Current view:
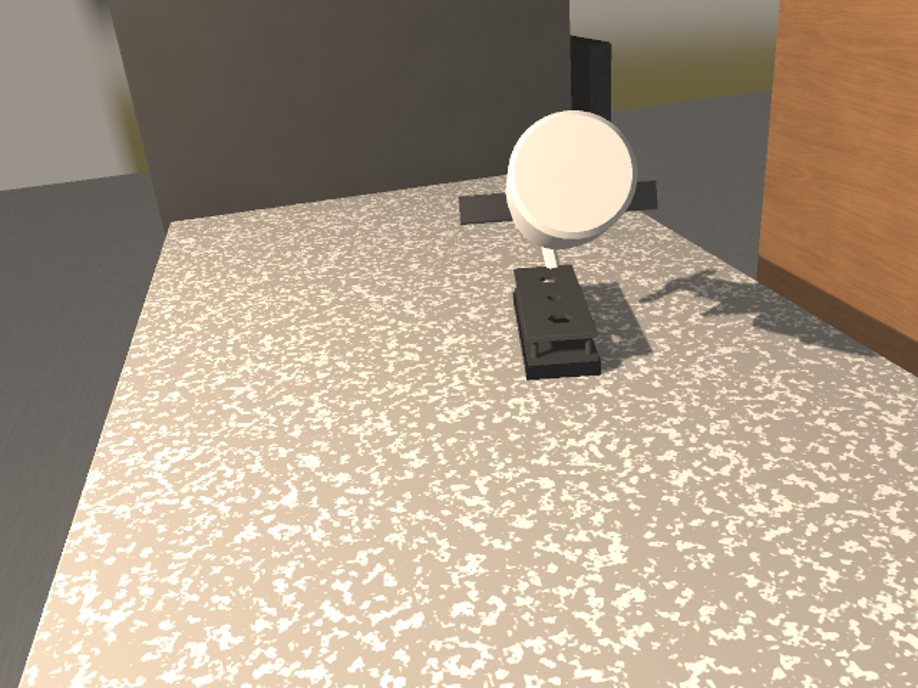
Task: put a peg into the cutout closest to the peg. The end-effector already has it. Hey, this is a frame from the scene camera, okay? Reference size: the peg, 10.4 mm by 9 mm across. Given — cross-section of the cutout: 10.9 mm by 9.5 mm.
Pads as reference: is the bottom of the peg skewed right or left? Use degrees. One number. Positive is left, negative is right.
-10.6
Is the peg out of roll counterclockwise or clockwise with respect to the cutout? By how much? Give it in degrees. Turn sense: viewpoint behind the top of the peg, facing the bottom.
Hard to tell from this view: somewhere between 28.0° clockwise and 20.0° counterclockwise. A closer look or another angle would help.
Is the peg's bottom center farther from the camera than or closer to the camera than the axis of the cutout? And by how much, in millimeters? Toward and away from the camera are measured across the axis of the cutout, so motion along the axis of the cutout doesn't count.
Hard to tell from this view: somewhere between 9.0 mm closer and 3.0 mm farther. I'd look again from closer, or from another side.
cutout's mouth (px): (554, 297)
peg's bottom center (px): (553, 265)
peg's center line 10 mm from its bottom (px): (550, 253)
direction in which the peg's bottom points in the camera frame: [0.27, 0.88, 0.40]
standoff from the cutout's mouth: 25.6 mm
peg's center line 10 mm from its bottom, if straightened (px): (552, 253)
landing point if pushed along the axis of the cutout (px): (554, 297)
